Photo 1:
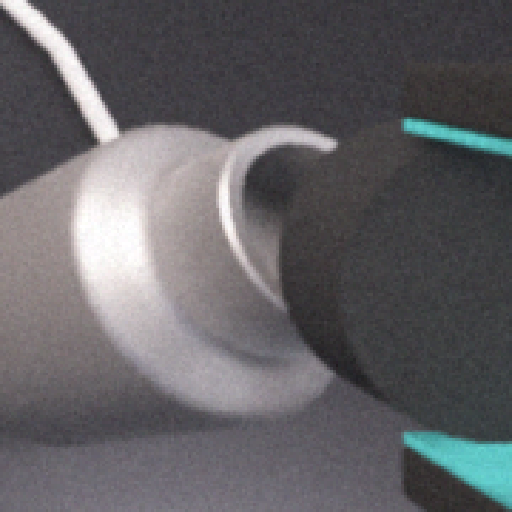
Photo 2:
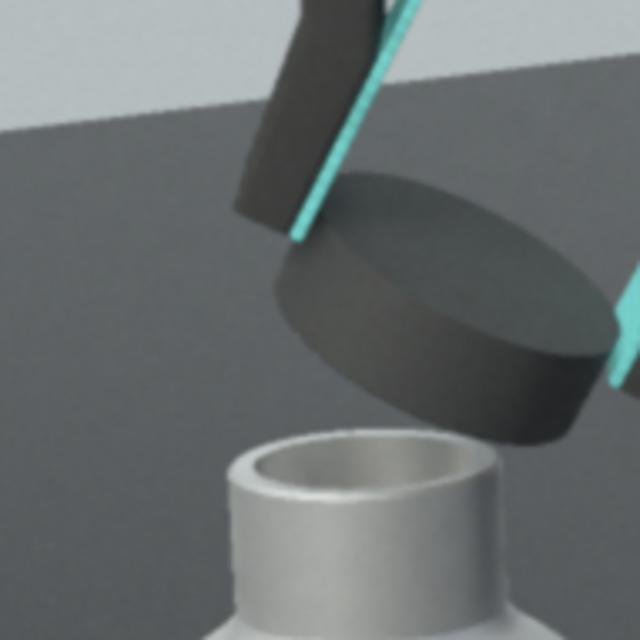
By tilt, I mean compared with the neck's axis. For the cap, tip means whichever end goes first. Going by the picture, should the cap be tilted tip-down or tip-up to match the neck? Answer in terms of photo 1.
tip-down
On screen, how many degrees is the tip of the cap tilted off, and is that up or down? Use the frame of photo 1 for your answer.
25°, up
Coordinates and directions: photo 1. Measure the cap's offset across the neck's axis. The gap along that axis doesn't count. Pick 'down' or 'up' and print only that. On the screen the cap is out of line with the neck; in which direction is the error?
down
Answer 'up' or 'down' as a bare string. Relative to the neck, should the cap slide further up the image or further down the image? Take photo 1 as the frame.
up
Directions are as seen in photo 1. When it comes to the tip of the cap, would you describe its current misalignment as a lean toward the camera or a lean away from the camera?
Away
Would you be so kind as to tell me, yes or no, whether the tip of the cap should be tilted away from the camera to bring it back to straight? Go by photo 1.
No
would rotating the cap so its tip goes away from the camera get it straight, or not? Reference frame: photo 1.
no
